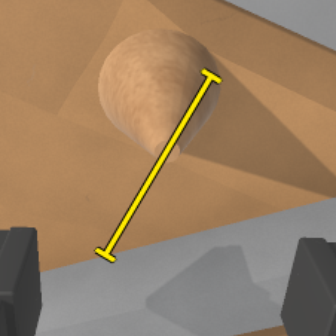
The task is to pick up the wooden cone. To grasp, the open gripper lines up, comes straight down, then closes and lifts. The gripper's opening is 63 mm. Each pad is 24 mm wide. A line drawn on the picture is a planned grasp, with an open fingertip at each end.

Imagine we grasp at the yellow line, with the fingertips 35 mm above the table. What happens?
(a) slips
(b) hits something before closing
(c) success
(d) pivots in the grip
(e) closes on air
c
